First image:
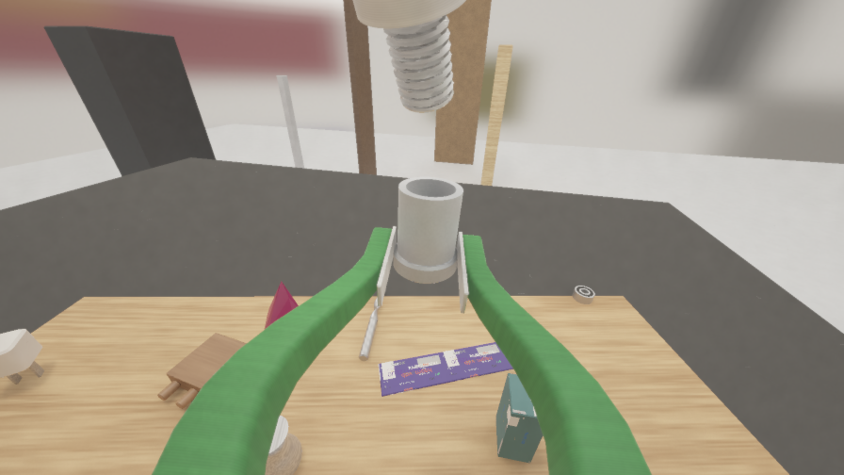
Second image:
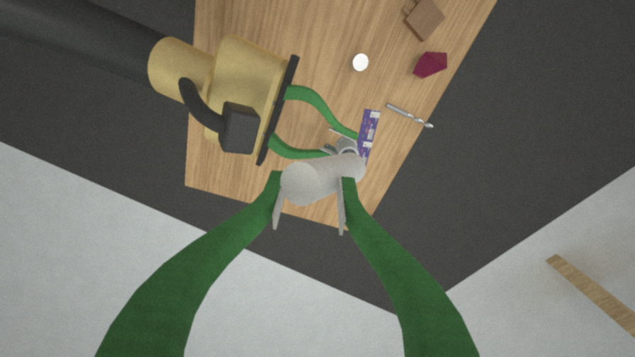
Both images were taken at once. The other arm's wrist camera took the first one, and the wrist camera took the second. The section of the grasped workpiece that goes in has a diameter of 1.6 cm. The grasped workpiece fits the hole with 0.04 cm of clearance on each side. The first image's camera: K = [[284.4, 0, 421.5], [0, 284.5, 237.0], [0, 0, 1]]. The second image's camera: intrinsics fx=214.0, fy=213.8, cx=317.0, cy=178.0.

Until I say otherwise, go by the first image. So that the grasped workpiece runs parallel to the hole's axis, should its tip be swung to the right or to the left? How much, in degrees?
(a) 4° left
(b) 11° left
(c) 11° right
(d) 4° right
b

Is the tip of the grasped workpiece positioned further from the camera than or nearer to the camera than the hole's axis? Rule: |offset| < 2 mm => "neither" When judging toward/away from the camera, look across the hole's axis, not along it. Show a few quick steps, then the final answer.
The first image: tip at [427, 97], hole at [431, 187]
The second image: tip at [355, 166], hole at [348, 156]
Let g be the gap along the axis, d the offset away from the first image's camera, and s the offset to the right in the first image
s ≈ -3.2 mm
In the first image it looks 25.9 mm out along the axis: 0.94 g + 0.35 d + 0.01 s = 25.9
In the second image it looks 4.3 mm across the axis (right is positive): 0.78 d - 0.63 s = 4.3
Solving: g = 26.5 mm, d = 2.9 mm
Final answer: further

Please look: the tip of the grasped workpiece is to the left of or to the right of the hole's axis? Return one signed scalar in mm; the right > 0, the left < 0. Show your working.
Tip at [427, 97], hole at [431, 187]
Gap along the axis ≈ 26.5 mm
Pushed straight in, it lands at [421, 183]
Its miss has a component of 9.4 px to the left
Scale that way ≈ 2.97 px/mm
Offset = 9.4 / 2.97 = 3.2 mm
Final answer: -3.2

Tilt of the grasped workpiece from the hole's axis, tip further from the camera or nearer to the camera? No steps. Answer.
further
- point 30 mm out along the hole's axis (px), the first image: [439, 85]
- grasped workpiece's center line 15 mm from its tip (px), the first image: [418, 41]
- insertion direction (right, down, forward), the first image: [-0.06, 0.86, 0.51]
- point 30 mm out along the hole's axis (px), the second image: [351, 169]
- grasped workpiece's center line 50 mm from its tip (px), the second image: [341, 170]
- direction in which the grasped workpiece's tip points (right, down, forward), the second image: [0.37, -0.12, 0.92]
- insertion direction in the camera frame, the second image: [0.03, -0.50, 0.86]
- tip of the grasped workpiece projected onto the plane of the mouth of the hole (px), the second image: [352, 154]
